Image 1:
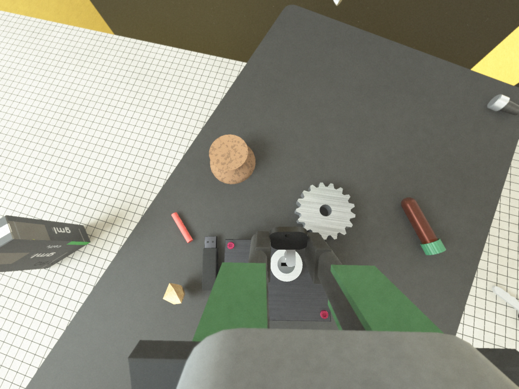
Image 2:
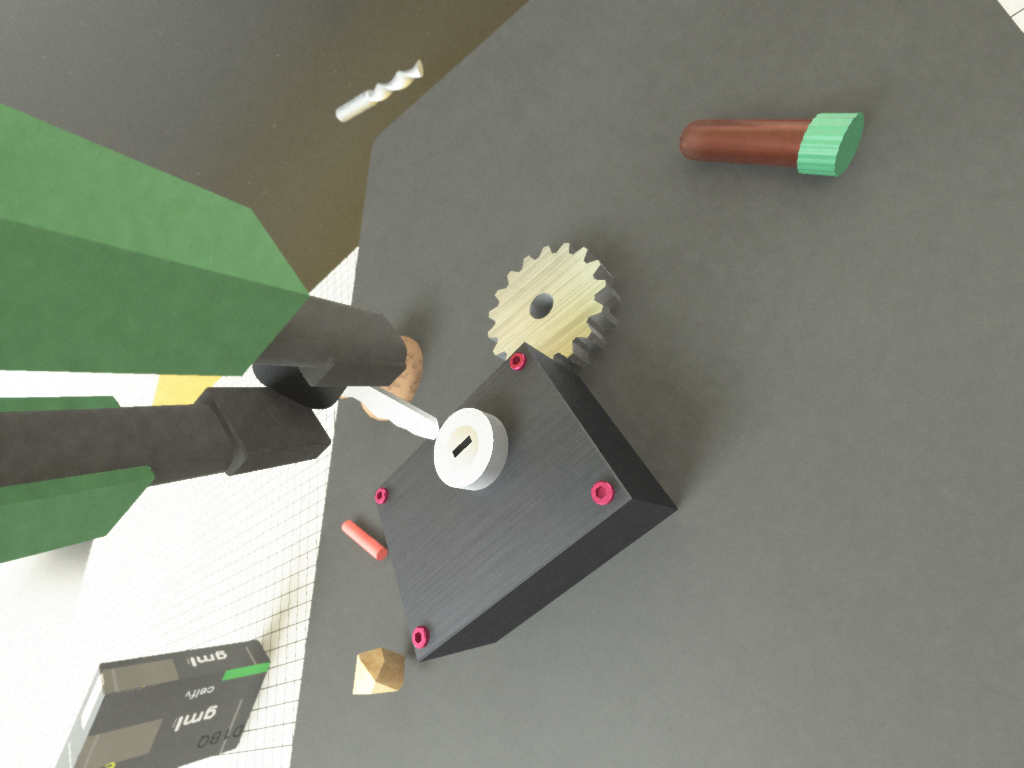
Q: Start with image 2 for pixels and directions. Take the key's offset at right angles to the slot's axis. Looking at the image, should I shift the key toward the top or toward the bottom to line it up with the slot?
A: Shift it toward the bottom of the image.

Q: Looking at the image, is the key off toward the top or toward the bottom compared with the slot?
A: It's off toward the top of the image.

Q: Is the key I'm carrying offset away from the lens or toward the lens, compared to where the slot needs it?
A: It's offset toward the lens.

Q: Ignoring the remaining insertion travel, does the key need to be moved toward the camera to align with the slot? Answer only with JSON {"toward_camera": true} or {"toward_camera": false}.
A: {"toward_camera": false}

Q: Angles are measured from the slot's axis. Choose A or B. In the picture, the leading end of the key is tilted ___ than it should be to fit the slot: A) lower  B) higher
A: A

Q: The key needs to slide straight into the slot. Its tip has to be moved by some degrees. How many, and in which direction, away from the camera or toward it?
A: 24 degrees, away from the camera.

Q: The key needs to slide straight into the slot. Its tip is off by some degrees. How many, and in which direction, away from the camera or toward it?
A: 24 degrees, toward the camera.
